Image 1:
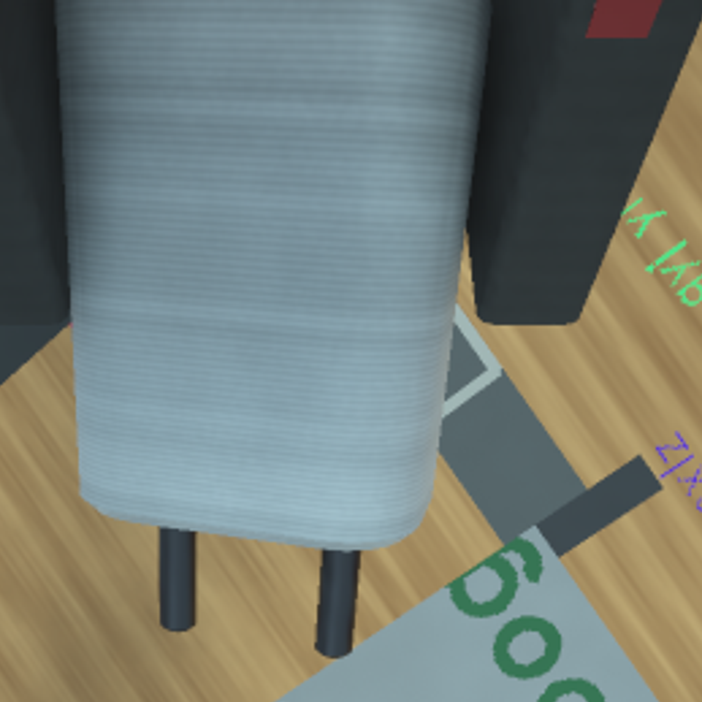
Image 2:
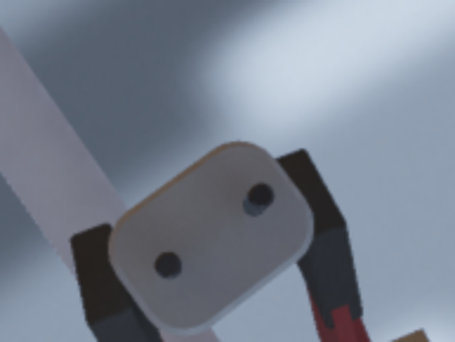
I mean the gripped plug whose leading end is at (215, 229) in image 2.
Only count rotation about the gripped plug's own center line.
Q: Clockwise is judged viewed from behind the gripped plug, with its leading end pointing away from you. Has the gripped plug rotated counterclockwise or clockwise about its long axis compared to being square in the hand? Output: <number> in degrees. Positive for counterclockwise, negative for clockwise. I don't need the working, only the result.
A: -15.7
